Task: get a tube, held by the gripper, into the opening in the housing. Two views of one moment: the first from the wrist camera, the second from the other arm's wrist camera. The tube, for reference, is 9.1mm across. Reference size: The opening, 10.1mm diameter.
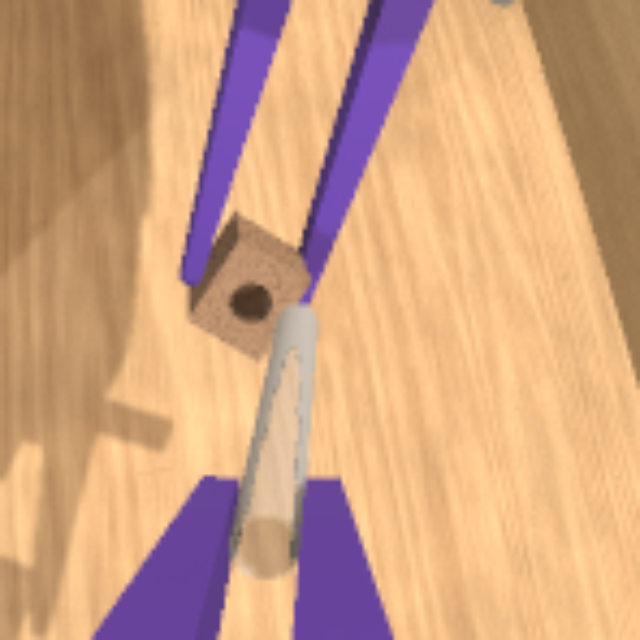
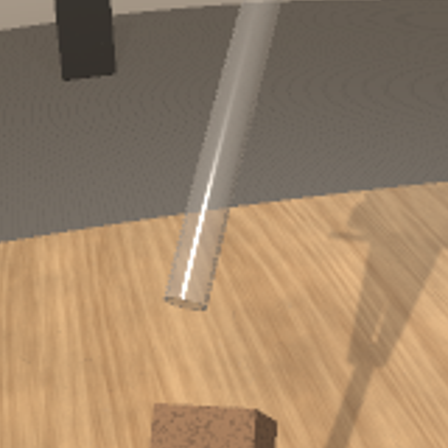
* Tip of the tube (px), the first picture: (297, 324)
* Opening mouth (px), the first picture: (251, 303)
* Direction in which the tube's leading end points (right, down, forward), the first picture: [0.00, -0.14, 0.99]
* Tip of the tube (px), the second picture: (185, 304)
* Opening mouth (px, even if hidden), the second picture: (216, 413)
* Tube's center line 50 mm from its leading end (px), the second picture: (237, 94)
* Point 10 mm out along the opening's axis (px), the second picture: (220, 365)
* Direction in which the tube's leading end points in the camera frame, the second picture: [-0.21, 0.96, -0.19]
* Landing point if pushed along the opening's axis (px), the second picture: (175, 407)
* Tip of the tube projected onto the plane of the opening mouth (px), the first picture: (289, 298)

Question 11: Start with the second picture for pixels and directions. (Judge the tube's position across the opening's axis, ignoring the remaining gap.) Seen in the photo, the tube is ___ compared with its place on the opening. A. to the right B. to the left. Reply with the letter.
B

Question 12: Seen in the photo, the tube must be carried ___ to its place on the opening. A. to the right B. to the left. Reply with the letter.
A

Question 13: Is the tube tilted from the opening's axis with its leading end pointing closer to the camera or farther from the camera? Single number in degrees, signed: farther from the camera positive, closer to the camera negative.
+1

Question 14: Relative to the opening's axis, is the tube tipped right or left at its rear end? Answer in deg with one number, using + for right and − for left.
+8

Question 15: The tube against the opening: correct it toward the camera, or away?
away

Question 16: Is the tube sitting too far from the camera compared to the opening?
No

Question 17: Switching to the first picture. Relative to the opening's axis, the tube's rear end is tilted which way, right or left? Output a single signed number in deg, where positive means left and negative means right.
+6
